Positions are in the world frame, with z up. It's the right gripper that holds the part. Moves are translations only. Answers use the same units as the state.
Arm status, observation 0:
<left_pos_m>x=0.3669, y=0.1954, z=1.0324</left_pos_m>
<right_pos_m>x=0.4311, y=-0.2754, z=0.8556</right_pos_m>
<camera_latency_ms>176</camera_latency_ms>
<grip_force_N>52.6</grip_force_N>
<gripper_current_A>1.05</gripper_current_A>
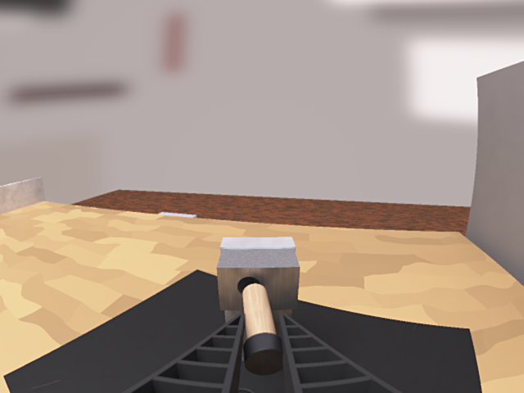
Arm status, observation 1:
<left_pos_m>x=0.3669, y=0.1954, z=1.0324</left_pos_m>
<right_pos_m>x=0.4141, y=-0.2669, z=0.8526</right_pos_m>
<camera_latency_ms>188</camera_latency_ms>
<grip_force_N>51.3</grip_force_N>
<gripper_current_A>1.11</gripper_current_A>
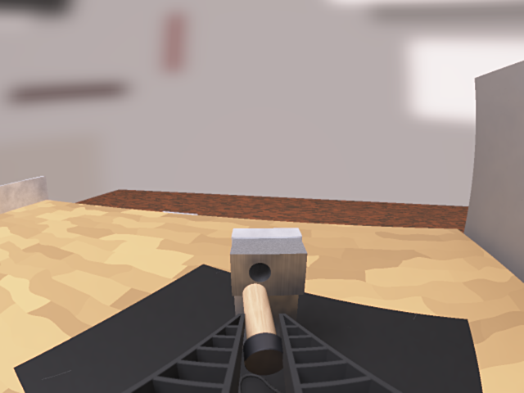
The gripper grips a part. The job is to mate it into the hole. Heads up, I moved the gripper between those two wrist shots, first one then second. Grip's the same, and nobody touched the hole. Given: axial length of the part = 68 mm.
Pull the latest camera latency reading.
188 ms
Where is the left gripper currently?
x=0.3669, y=0.1954, z=1.0324
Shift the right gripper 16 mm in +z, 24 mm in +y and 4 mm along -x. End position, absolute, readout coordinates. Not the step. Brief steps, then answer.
Now at x=0.4141, y=-0.2669, z=0.8526
Move by x=-0.0040, y=0.0240, z=0.0160
x: 0.4141 - 0.0040 = 0.4101
y: -0.2669 + 0.0240 = -0.2429
z: 0.8526 + 0.0160 = 0.8686
Answer: x=0.4101, y=-0.2429, z=0.8686
